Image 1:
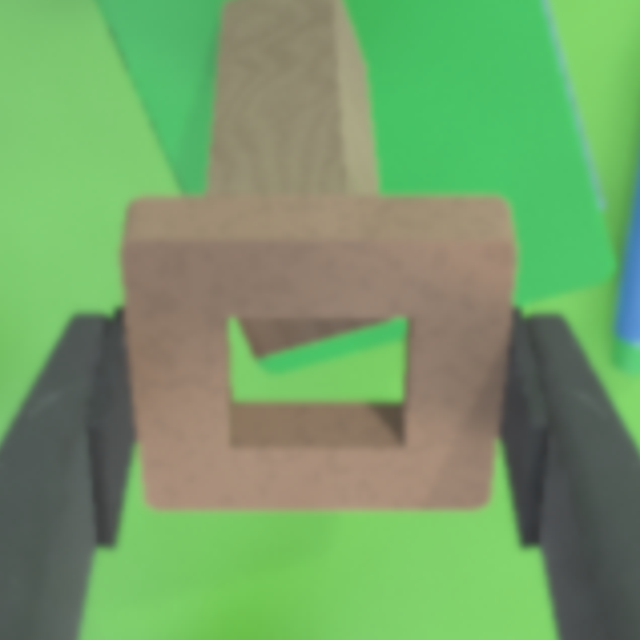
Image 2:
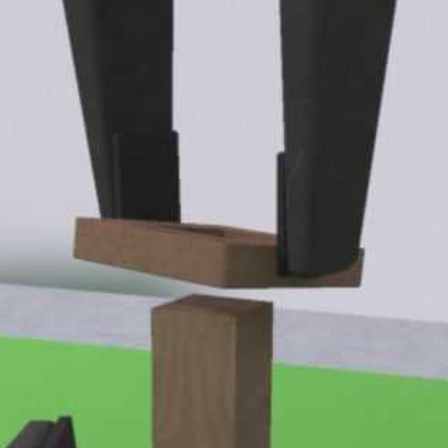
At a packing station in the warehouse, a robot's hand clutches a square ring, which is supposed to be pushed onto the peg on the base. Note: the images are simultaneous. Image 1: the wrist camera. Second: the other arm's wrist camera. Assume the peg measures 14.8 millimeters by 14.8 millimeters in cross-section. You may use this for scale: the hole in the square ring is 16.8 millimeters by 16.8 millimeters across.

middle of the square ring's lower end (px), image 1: (317, 337)
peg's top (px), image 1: (299, 282)
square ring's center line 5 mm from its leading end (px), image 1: (317, 373)
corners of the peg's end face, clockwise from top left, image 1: (201, 243), (347, 200), (393, 320), (253, 360)
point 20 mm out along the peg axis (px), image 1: (301, 412)
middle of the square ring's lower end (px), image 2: (220, 272)
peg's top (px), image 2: (214, 304)
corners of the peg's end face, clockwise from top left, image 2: (150, 308), (194, 293), (273, 301), (236, 317)
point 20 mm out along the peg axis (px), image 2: (214, 181)
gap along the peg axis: 4.7 mm
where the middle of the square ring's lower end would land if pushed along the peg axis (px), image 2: (220, 300)
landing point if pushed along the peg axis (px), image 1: (316, 309)
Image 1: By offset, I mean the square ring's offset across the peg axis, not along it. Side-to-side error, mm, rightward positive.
1.7 mm
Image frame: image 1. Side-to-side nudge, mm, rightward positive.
-1.7 mm
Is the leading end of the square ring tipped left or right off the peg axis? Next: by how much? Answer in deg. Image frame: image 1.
1 deg right
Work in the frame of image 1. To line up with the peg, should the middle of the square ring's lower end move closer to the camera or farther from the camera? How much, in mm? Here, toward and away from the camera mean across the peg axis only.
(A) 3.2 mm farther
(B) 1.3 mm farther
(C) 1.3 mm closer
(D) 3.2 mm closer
D
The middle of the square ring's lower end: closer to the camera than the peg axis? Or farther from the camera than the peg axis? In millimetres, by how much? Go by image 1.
3.2 mm farther
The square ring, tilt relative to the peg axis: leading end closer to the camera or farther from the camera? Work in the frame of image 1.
closer
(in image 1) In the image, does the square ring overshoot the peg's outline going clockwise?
Yes.
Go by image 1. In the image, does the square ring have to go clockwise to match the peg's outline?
No.
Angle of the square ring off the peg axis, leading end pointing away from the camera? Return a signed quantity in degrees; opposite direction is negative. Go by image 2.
-4
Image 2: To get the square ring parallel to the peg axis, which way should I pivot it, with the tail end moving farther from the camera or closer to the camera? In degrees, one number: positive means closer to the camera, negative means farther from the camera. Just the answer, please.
4
